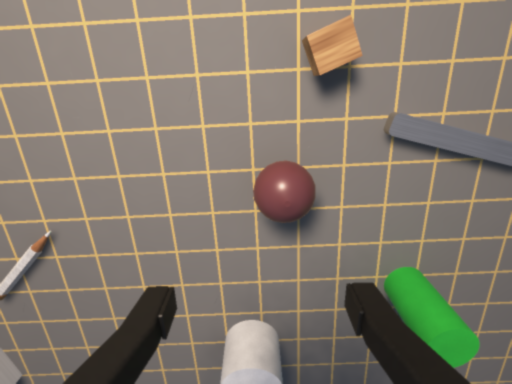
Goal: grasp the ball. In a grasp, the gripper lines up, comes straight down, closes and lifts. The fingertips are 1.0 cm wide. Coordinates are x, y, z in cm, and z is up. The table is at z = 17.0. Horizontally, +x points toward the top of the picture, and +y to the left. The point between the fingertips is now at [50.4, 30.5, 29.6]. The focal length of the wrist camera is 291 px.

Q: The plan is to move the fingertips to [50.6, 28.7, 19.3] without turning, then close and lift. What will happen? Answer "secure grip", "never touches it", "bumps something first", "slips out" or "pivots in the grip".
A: secure grip
